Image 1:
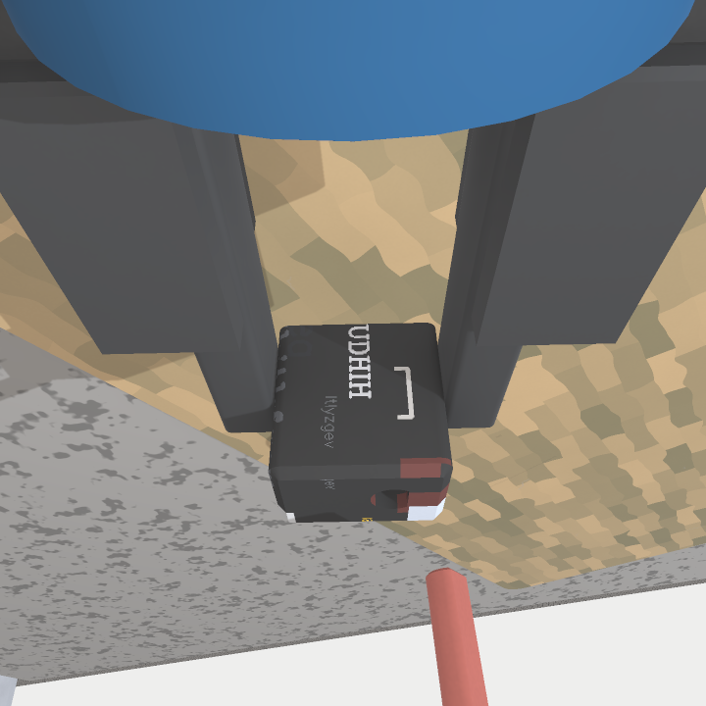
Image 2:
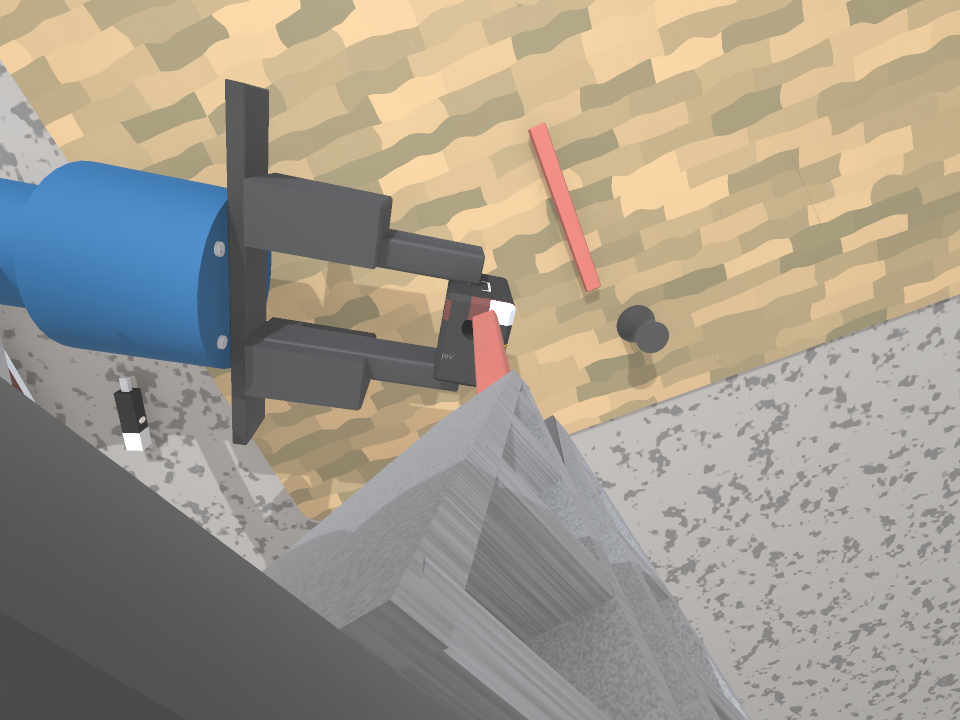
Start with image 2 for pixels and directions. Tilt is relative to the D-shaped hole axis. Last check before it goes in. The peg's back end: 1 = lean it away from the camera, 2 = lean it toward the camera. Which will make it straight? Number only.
1
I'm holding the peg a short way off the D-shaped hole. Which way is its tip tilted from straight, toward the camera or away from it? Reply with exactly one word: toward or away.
away
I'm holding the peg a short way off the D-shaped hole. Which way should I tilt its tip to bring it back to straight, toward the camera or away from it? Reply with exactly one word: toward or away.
toward
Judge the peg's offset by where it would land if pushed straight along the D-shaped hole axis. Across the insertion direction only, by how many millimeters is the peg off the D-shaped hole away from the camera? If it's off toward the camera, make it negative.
-8.6 mm
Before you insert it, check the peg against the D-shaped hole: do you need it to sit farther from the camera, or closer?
Farther
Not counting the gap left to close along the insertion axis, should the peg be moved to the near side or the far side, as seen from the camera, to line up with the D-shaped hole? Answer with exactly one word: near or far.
far
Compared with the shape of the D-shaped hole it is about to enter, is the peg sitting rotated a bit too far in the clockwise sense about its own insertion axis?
No
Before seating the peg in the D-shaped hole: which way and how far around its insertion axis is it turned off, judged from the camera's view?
counterclockwise 32°
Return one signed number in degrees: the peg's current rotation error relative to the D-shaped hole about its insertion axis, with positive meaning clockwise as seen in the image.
-32
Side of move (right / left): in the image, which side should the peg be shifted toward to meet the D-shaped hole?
Left
